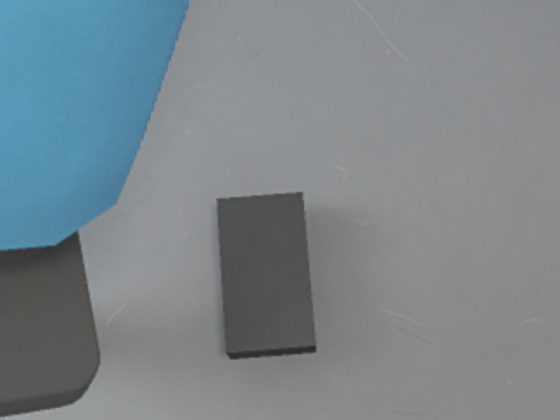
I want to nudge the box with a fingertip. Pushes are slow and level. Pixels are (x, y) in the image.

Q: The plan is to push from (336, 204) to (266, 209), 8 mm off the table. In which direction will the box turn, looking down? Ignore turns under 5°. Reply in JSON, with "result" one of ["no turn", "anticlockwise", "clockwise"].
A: {"result": "anticlockwise"}
